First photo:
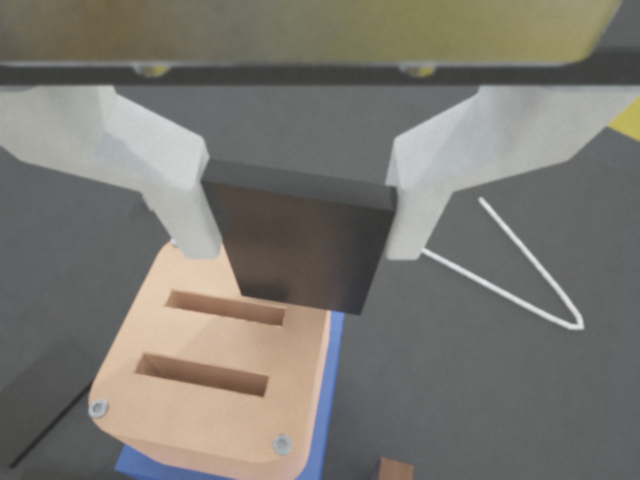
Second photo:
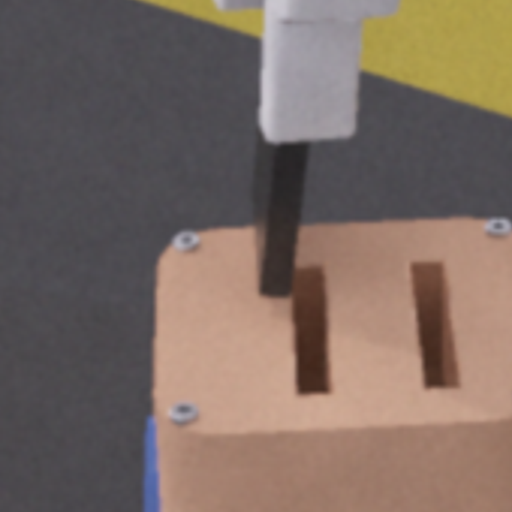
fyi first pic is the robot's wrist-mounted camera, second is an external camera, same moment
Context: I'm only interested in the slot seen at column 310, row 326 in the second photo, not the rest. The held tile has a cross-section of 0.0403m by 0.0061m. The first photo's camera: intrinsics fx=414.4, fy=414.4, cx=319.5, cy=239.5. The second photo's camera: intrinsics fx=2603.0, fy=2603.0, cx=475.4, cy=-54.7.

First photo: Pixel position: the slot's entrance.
[225, 307]
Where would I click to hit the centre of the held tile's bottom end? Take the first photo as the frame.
[302, 297]
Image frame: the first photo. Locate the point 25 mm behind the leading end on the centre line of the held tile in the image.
[301, 265]
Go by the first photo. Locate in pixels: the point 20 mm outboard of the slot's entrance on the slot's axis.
[213, 275]
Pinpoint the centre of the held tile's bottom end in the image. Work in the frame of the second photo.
[270, 242]
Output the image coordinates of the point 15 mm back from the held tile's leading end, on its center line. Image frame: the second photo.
[278, 175]
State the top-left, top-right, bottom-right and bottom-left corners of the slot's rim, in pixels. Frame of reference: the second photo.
[290, 265], [323, 264], [332, 392], [296, 394]
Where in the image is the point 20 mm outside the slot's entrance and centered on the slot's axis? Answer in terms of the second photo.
[308, 237]
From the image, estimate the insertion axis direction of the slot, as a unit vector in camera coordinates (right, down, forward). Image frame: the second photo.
[-0.01, 0.89, 0.46]
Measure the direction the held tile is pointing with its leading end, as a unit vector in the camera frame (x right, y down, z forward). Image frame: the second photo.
[-0.13, 0.90, 0.41]
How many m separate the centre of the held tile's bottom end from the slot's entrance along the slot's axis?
0.0024 m
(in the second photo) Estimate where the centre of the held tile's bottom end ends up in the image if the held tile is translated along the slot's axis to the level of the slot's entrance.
[270, 252]
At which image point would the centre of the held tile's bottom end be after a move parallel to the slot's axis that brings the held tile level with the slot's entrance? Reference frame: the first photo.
[302, 301]
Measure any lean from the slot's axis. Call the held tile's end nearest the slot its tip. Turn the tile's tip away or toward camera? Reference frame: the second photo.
away
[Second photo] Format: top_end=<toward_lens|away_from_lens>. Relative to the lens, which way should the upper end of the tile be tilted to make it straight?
top_end=toward_lens
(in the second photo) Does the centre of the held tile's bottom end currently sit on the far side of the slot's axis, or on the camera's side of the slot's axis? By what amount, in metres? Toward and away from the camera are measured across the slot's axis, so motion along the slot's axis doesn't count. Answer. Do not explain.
0.0252 m to the far side
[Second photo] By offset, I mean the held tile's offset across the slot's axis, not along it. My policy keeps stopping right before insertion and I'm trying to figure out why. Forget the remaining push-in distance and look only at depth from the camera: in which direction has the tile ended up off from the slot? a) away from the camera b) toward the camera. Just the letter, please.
a
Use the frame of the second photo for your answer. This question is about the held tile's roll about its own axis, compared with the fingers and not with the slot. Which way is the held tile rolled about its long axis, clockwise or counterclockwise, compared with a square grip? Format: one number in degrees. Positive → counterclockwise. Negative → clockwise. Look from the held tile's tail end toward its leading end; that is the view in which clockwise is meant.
-9
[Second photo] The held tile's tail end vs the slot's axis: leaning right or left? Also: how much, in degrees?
7° right
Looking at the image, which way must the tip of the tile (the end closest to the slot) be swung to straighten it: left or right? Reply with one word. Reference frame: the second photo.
right
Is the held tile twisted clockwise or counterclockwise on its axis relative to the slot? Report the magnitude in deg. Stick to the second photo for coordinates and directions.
1° counterclockwise
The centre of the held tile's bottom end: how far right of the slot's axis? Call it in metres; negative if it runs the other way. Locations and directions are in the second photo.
-0.0072
